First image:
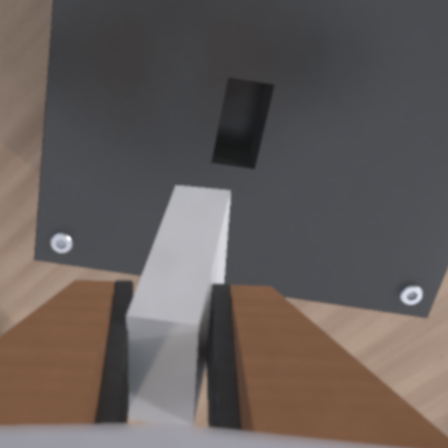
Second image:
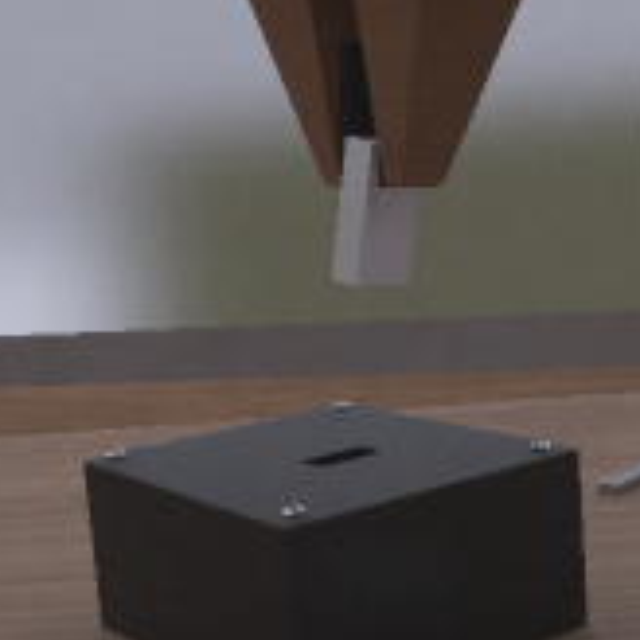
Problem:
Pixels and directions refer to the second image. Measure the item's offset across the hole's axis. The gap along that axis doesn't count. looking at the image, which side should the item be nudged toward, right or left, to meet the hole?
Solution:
left

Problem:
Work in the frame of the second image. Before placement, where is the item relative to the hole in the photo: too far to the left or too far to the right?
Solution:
It's too far to the right.

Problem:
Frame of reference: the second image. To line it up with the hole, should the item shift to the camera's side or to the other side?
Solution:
the other side

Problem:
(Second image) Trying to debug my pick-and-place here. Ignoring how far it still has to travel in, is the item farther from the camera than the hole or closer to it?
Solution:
Closer

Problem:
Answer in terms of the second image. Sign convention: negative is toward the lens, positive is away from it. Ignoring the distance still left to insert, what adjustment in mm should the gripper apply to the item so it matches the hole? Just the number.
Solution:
3

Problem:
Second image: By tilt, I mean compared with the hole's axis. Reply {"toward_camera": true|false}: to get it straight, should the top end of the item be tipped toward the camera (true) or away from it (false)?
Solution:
{"toward_camera": false}

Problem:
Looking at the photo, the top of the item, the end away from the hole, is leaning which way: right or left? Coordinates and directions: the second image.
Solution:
right
